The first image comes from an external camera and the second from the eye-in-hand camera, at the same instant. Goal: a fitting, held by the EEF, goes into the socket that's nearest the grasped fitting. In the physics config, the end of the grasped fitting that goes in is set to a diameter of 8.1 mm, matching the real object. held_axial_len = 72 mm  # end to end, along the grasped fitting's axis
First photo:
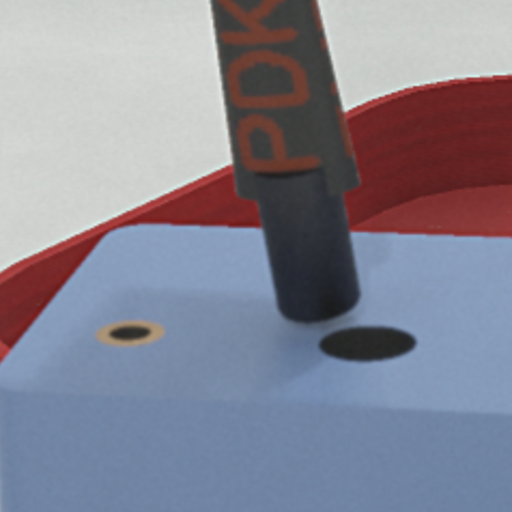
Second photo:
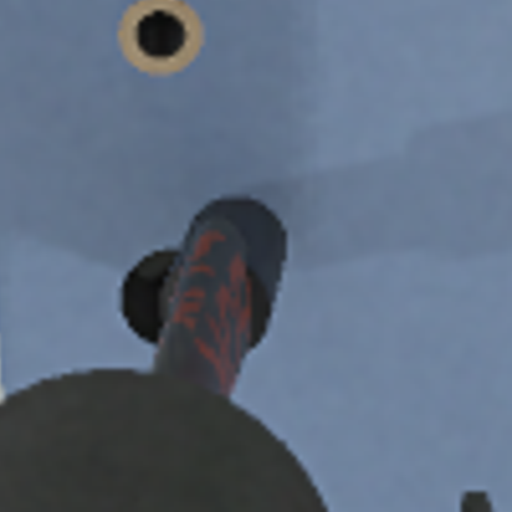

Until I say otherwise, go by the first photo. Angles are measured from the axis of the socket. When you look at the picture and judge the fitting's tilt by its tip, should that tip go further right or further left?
The tip should go further left.
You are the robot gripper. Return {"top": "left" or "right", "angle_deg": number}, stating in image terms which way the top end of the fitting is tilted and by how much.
{"top": "left", "angle_deg": 8}
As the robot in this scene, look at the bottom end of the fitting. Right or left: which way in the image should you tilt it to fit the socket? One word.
left
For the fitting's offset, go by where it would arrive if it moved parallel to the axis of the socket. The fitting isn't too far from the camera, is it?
Yes, it is.
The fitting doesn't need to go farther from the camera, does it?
No, it doesn't.
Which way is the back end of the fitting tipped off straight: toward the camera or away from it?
The back end is tipped toward the camera.
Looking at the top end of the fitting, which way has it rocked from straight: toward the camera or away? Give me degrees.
Toward the camera, 6°
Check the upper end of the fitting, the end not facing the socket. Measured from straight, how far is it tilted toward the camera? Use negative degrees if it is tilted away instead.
6°
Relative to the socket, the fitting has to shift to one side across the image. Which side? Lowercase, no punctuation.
right
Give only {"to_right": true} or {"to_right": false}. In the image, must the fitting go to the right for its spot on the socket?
{"to_right": true}
